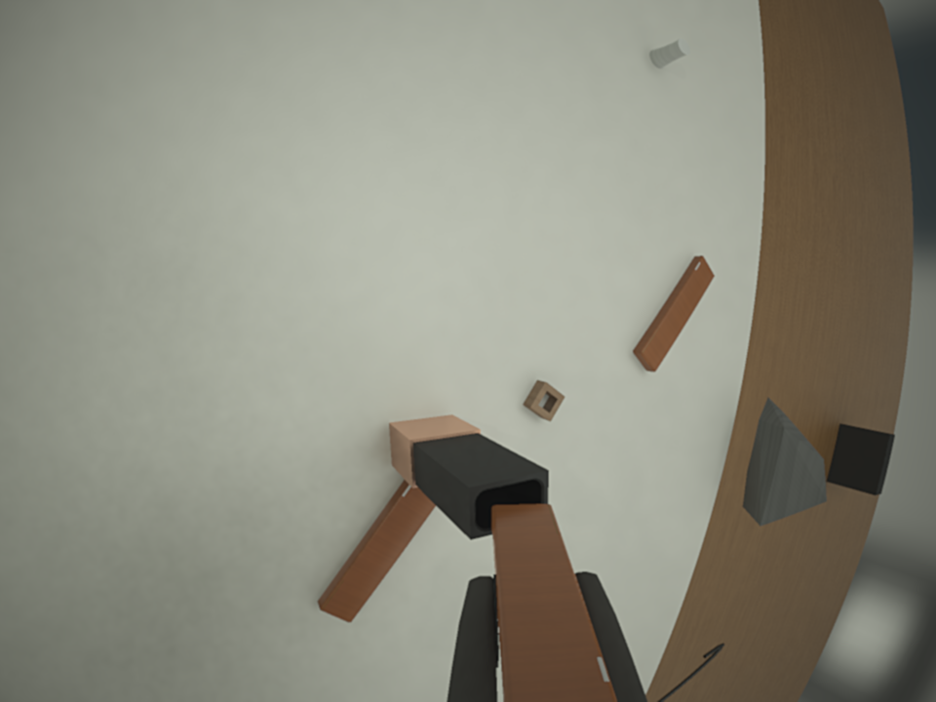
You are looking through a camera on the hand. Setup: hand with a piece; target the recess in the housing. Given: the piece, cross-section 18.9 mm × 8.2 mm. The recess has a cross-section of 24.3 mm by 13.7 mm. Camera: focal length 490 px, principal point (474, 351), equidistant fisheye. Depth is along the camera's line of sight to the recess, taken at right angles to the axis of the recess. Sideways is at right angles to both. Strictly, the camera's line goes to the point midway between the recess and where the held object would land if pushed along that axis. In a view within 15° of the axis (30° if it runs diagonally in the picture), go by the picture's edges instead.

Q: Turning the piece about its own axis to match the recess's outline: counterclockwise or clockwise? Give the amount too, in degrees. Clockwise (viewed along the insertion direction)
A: counterclockwise, 1°

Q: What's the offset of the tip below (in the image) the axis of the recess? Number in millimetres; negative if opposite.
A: 0.6

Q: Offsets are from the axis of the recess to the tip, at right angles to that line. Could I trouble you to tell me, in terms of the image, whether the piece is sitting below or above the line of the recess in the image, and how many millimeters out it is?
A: Below, 0.6 mm

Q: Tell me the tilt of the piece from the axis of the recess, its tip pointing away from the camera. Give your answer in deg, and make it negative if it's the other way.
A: 19

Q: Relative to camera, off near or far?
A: Far

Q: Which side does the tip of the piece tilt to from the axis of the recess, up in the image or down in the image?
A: up

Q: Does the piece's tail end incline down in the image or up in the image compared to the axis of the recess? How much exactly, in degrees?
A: down, 18°

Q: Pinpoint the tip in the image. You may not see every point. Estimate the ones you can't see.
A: (521, 515)

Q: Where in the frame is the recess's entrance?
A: (510, 505)

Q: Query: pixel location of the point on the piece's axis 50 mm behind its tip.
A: (540, 610)

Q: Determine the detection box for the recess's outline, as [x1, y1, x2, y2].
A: [476, 478, 542, 532]

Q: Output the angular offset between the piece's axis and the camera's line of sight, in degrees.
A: 27°

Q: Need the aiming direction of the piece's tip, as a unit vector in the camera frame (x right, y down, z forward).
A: [0.00, -0.13, 0.99]

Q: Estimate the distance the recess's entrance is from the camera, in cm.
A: 16.0 cm

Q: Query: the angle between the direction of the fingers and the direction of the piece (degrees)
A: 19°

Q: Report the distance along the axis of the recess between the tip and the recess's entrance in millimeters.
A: 4.9 mm

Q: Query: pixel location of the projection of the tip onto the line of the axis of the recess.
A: (518, 510)

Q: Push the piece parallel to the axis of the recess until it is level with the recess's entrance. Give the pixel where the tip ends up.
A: (513, 509)

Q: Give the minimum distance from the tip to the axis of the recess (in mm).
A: 2.2 mm

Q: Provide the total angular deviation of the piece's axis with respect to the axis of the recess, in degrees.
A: 26°
